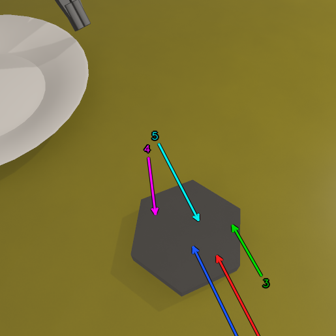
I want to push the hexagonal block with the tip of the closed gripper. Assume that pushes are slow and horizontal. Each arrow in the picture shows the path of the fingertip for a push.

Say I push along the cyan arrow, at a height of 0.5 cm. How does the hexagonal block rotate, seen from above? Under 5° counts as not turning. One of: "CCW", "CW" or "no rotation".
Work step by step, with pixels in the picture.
The push goes from [158, 144] to [198, 220].
In the picture, it goes mostly down.
The center of mass is at [187, 234].
The push's line passes right of the center of mass.
Pushing down, right of the center of mass, turns it clockwise.
Answer: CW
